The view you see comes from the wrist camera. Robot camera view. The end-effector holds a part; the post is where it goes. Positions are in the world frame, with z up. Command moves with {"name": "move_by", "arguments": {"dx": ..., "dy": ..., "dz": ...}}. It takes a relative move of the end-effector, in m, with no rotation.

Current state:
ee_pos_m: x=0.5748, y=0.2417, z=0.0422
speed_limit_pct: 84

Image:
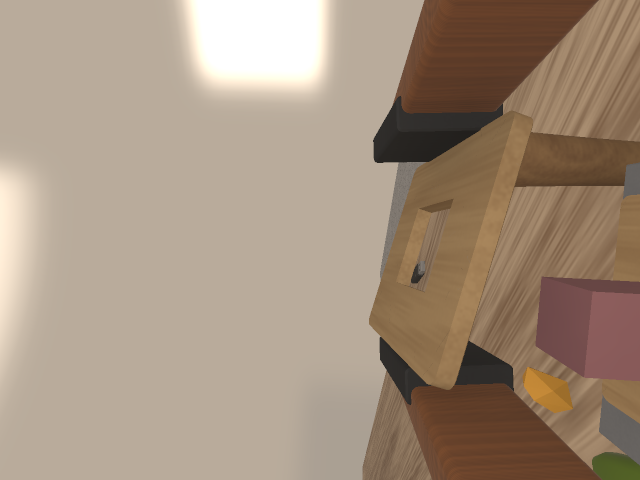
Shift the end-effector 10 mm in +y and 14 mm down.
{"name": "move_by", "arguments": {"dx": 0.0000, "dy": 0.0100, "dz": -0.0140}}
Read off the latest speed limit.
84%
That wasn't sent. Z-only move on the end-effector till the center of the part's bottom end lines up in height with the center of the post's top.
{"name": "move_by", "arguments": {"dx": 0.0000, "dy": 0.0000, "dz": -0.0196}}
